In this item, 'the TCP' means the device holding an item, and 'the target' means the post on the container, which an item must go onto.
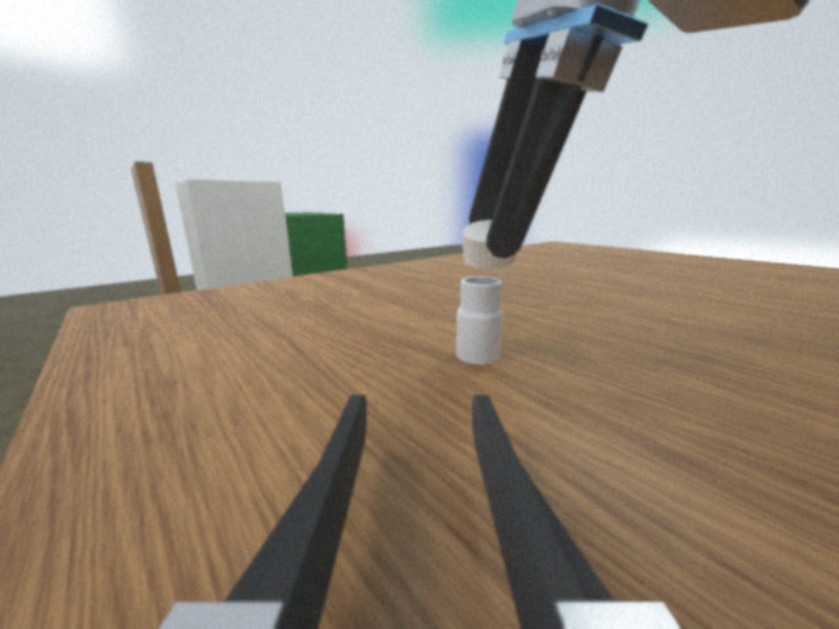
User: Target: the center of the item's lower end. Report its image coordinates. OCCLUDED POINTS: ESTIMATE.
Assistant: [489, 257]
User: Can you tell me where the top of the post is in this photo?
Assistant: [481, 280]
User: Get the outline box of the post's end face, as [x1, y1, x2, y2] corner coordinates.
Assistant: [462, 276, 501, 285]
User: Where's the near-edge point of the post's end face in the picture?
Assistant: [481, 285]
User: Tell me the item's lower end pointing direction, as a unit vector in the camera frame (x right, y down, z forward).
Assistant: [0.11, 0.81, 0.58]
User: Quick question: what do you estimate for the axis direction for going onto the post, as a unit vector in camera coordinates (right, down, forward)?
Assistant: [0.01, 0.95, 0.31]
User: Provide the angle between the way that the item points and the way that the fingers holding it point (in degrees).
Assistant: 19°
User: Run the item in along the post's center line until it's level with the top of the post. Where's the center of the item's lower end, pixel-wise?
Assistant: [488, 281]
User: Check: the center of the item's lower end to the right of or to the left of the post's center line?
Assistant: Right
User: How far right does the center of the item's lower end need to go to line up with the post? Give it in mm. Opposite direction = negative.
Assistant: -4
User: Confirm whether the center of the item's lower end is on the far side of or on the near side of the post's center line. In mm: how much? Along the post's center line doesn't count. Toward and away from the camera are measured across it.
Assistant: Can't tell exactly from this view: probably between 10 mm to the near side and 7 mm to the far side. I'd look again from closer, or from another side.
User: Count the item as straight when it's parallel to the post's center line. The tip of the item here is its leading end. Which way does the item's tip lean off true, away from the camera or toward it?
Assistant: Away
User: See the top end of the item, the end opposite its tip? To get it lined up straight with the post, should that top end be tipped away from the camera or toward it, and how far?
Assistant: Away from the camera, 18 degrees.
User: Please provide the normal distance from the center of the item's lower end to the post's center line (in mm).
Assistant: 5 mm
